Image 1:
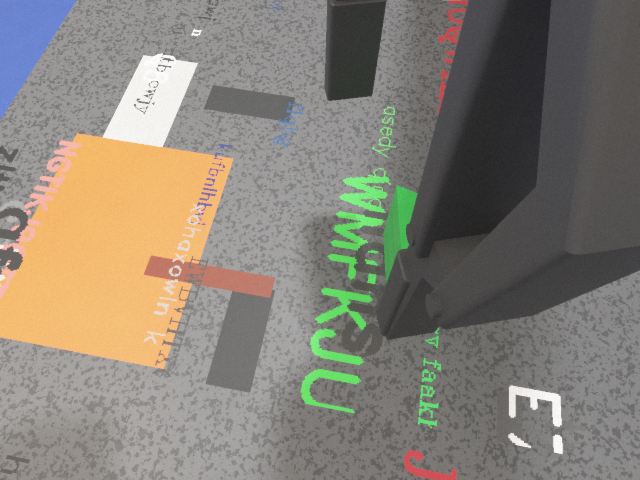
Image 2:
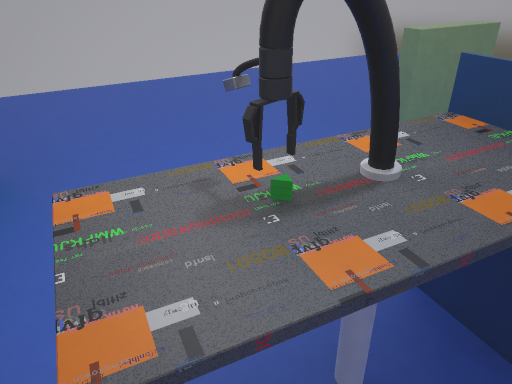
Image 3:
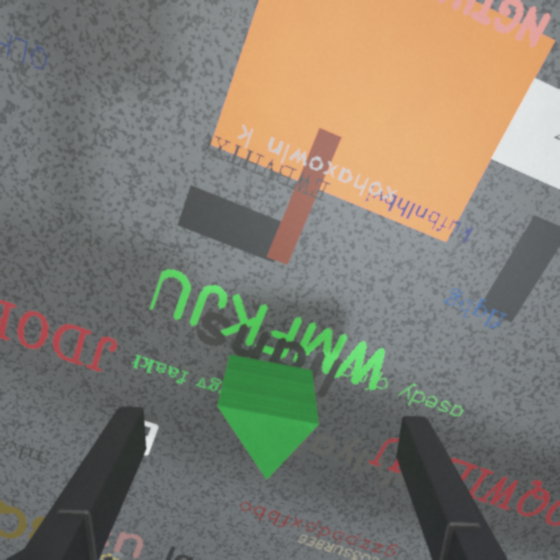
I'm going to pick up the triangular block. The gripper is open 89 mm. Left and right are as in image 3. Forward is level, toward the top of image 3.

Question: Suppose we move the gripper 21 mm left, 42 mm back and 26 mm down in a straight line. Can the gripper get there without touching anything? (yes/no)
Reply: yes
